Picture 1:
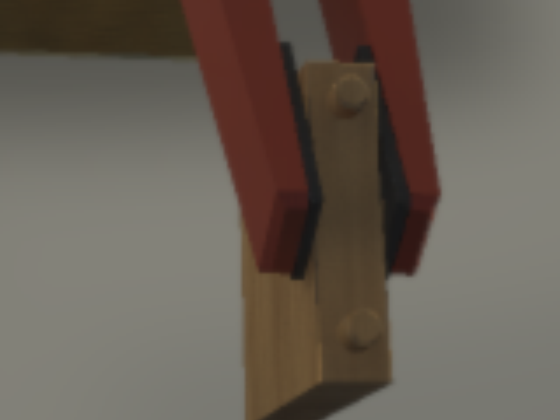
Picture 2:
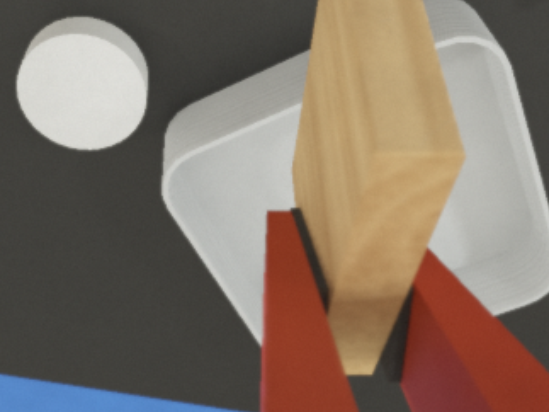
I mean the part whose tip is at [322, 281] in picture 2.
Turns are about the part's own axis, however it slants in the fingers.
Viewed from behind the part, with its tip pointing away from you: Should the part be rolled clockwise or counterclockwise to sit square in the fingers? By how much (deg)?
0.0 degrees

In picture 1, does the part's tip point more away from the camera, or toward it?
Toward

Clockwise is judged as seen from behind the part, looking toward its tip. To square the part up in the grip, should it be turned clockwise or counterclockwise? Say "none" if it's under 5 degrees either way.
none
